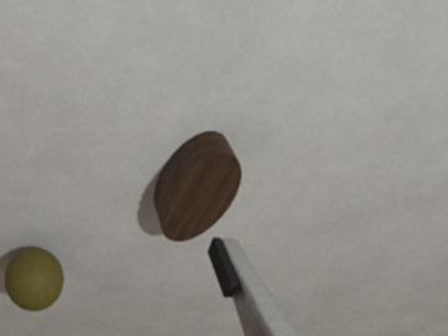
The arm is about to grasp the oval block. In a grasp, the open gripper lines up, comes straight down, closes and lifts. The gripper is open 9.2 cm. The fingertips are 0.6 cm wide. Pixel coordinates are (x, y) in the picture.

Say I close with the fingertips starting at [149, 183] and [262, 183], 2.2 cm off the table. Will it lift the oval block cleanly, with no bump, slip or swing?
Yes.
